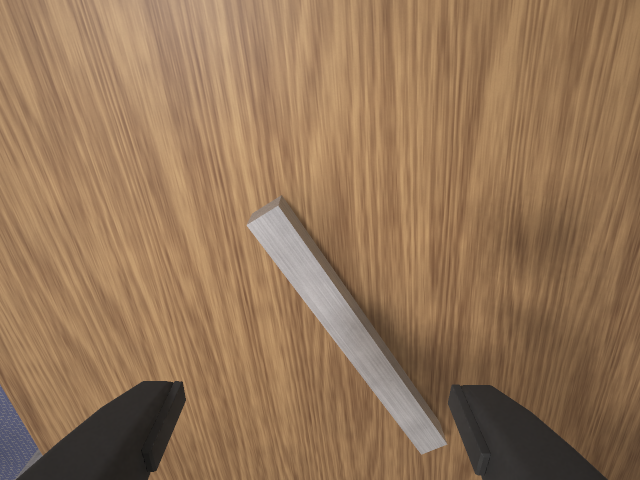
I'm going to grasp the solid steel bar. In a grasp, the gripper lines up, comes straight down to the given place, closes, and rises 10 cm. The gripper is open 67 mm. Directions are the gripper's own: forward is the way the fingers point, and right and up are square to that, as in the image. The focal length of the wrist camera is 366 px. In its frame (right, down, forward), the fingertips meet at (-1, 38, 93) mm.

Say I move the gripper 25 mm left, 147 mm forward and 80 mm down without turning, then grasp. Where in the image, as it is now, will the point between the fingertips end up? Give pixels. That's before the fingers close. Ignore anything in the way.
(283, 313)

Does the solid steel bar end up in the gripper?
No.
